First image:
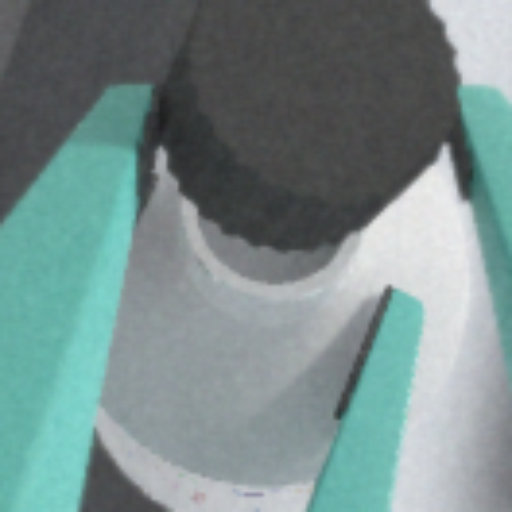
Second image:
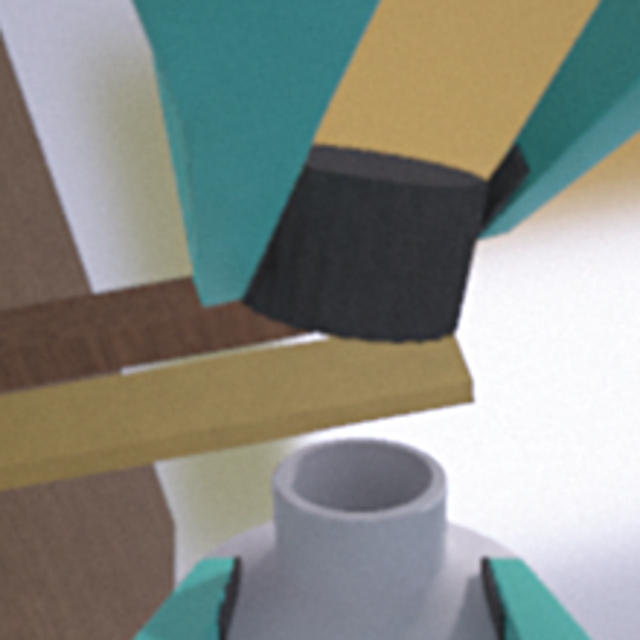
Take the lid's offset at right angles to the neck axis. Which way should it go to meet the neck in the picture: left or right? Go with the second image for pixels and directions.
Right
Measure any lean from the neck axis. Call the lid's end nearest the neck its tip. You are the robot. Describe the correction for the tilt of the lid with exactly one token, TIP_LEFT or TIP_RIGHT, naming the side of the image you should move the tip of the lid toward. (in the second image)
TIP_RIGHT
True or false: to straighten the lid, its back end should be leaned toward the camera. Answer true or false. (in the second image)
true
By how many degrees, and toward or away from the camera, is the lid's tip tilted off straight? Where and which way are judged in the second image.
4 degrees, toward the camera.
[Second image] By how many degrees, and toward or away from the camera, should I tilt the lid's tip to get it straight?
4 degrees, away from the camera.
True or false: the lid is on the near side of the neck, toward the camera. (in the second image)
False
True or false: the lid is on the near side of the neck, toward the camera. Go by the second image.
False
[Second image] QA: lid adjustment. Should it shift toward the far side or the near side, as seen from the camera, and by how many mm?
Near side, 1.6 mm
